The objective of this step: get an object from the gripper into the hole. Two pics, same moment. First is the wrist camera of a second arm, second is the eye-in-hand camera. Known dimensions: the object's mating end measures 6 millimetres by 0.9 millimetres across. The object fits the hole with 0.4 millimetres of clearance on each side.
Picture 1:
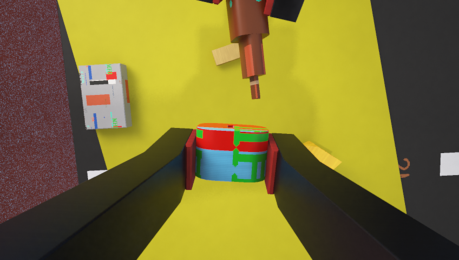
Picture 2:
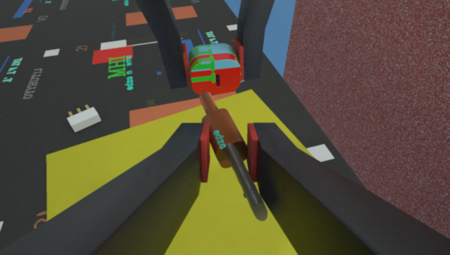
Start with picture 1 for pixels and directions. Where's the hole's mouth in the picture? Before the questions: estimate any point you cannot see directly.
[230, 126]
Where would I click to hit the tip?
[256, 99]
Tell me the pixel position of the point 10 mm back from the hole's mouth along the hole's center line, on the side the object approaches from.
[232, 96]
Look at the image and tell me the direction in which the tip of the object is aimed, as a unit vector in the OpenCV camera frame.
[0.12, 0.99, 0.12]
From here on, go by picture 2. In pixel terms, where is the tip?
[203, 93]
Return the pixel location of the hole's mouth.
[217, 80]
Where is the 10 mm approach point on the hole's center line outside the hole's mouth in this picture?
[221, 93]
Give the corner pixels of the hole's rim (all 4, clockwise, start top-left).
[215, 74], [219, 74], [220, 86], [216, 86]
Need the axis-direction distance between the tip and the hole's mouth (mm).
10 mm
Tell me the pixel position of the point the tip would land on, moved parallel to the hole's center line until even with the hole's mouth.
[201, 80]
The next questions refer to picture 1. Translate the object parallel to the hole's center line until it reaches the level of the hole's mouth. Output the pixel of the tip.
[254, 127]
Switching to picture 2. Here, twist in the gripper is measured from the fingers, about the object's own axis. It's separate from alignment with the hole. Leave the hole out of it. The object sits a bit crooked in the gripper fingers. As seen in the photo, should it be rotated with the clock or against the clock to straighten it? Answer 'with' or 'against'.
with
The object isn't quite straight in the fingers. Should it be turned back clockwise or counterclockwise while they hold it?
It should be turned back clockwise, 16 degrees.
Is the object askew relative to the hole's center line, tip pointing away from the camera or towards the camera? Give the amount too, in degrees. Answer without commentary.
towards, 2°
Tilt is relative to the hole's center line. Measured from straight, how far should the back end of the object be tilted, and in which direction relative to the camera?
2°, toward the camera
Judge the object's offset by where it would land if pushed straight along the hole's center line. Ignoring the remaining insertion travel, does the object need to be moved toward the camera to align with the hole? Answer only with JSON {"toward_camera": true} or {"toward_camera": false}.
{"toward_camera": false}
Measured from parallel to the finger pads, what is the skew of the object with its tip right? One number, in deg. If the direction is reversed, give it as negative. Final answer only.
-19
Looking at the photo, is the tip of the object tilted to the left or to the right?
To the left.
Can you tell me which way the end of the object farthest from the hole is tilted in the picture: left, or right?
Right
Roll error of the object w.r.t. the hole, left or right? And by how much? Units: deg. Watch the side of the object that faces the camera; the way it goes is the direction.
left, 15°
